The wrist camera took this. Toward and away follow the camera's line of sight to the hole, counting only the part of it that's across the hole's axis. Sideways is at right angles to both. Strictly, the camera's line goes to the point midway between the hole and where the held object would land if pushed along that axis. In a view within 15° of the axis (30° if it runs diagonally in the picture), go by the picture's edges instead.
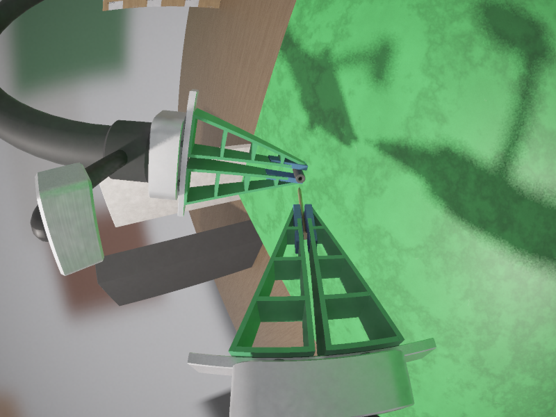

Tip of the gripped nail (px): [299, 187]
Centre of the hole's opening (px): [300, 178]
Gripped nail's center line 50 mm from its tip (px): [304, 229]
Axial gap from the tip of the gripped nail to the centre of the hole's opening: 15 mm
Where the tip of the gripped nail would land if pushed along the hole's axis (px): [296, 179]
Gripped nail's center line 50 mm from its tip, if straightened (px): [310, 220]
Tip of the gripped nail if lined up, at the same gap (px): [303, 186]
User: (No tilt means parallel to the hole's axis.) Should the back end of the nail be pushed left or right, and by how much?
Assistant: Right, 7°
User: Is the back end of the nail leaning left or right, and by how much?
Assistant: Left, 7°
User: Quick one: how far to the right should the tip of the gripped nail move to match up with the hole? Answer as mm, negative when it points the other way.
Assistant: 4
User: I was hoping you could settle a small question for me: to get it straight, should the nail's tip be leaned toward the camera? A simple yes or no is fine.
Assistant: No
